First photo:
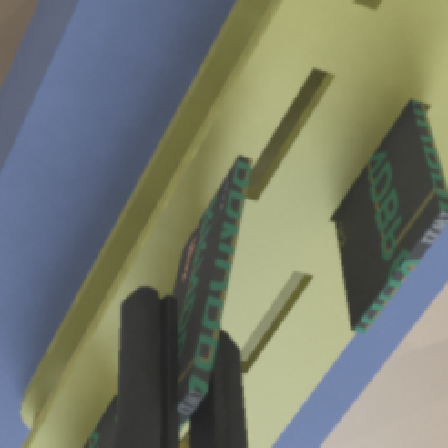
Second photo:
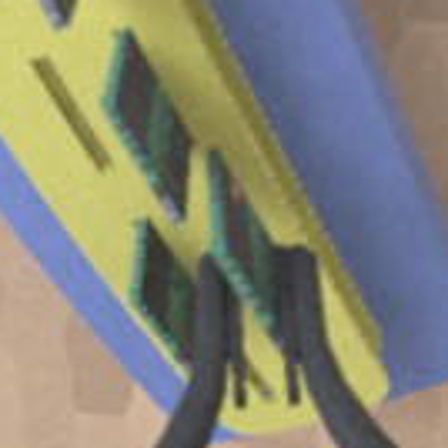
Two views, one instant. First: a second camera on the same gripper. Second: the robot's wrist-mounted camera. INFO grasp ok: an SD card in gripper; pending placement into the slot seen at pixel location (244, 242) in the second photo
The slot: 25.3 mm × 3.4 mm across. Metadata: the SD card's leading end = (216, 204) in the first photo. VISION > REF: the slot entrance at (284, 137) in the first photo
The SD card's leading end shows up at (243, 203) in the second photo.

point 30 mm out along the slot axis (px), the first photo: (303, 323)
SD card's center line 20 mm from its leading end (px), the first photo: (186, 338)
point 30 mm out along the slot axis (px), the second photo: (247, 372)
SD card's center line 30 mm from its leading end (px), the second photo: (257, 303)
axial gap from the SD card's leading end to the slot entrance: 3.3 mm
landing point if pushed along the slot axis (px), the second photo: (243, 190)
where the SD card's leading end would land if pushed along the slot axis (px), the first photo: (216, 186)

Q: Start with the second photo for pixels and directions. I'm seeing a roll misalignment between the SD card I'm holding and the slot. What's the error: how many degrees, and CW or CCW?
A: 4° CCW

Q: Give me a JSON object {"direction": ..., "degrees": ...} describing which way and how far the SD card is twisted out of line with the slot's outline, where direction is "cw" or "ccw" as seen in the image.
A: {"direction": "ccw", "degrees": 4}

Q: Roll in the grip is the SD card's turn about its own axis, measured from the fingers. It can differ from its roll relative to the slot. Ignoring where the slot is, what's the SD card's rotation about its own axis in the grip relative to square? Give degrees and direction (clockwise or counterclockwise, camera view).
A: 25° counterclockwise

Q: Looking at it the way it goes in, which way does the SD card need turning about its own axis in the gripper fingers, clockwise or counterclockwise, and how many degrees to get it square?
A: 25° clockwise

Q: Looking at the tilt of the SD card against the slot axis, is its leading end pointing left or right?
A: left

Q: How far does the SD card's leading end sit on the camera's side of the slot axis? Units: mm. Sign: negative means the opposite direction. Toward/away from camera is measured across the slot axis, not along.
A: 13.0

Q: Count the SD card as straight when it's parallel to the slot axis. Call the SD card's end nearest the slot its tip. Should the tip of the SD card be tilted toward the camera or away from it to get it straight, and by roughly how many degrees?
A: Toward the camera, 13°

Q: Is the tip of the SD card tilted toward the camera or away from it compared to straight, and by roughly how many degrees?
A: Away from the camera, 13°

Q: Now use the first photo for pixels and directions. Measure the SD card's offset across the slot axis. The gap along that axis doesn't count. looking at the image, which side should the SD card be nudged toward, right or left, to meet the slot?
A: right
